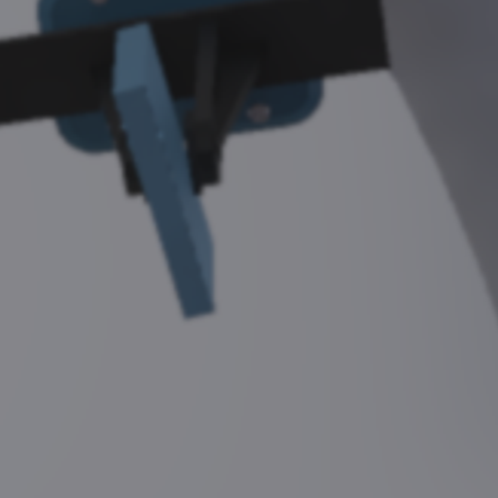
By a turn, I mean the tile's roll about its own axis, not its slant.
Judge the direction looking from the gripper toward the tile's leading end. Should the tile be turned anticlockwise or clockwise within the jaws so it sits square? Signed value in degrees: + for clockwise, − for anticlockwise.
-7.0
